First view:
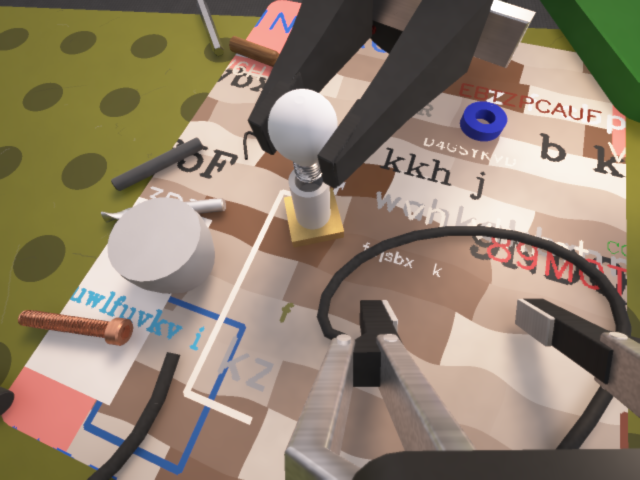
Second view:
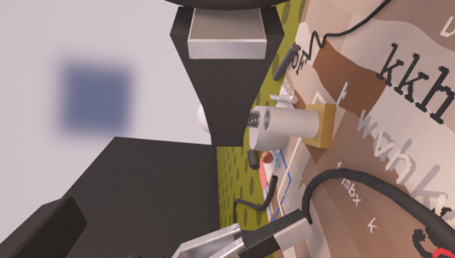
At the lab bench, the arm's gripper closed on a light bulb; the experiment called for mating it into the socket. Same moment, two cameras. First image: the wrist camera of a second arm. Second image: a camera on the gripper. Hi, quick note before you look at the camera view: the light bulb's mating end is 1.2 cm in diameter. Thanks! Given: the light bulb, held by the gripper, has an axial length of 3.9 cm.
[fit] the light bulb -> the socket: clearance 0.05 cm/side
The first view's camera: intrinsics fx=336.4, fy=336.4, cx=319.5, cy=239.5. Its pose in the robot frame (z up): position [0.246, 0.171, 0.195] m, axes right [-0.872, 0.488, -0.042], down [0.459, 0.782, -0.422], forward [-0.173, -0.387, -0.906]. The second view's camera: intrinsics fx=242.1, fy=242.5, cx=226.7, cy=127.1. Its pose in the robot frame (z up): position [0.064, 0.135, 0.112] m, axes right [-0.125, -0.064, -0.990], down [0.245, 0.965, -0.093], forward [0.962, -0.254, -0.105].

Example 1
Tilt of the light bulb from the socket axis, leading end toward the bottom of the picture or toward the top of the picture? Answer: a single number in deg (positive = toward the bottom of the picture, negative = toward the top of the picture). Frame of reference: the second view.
0
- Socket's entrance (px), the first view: [308, 179]
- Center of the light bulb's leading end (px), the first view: [308, 172]
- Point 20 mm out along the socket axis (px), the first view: [305, 150]
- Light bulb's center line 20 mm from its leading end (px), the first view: [304, 140]
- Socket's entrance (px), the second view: [267, 120]
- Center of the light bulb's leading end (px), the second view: [257, 119]
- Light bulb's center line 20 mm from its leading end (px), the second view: [227, 116]
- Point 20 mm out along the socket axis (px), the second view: [236, 117]
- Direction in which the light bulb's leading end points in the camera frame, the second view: [0.99, 0.09, 0.10]
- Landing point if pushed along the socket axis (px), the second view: [267, 120]
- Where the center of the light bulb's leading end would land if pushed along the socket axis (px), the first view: [309, 180]
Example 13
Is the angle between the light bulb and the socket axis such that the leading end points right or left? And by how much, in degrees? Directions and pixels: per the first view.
0 deg
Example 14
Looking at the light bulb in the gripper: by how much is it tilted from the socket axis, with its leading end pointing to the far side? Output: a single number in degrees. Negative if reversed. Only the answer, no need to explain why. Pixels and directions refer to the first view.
0
